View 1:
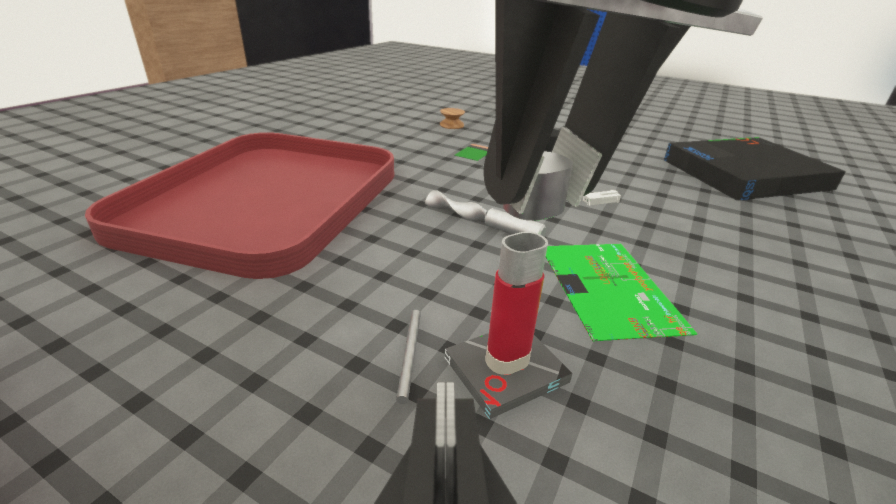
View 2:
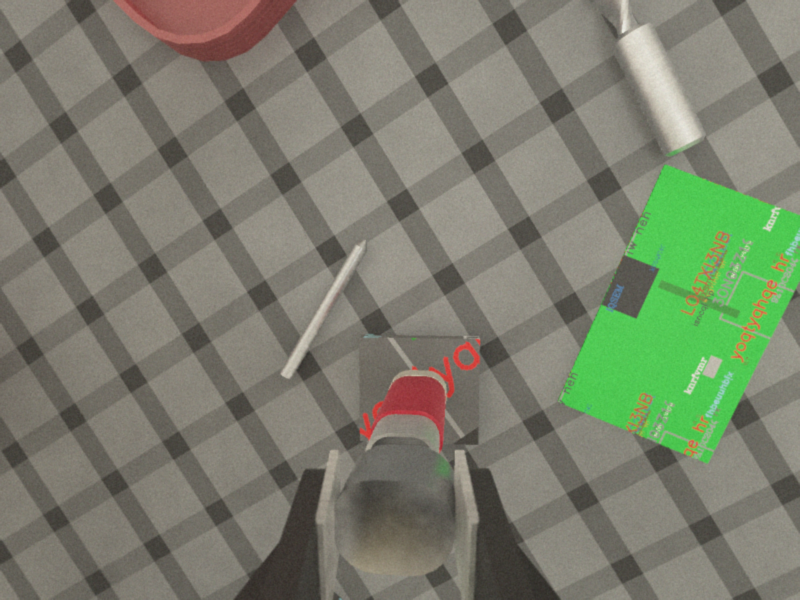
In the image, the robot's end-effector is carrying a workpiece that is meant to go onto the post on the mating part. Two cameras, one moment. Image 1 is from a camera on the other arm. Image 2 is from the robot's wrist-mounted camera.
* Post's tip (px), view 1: (525, 241)
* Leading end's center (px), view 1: (533, 207)
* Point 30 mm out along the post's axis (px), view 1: (536, 163)
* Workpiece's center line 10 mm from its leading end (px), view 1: (537, 181)
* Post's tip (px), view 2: (400, 460)
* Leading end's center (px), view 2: (402, 485)
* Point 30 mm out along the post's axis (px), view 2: (383, 527)
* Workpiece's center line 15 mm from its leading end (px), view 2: (393, 522)
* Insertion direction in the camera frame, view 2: [0.10, -0.10, 0.99]
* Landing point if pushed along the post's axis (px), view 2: (408, 459)
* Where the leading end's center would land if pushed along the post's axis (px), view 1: (528, 240)

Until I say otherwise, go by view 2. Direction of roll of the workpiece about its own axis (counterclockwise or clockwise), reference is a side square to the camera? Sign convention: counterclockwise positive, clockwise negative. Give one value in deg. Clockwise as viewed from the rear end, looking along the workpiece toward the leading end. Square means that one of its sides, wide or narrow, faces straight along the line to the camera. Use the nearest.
13.0

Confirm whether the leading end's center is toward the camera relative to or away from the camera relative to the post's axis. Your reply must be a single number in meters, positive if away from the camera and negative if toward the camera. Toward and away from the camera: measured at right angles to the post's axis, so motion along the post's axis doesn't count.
-0.0006

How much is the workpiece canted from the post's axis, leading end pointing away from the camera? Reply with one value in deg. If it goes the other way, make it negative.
-0.5

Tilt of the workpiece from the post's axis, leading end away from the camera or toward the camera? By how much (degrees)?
Toward, 0.5°
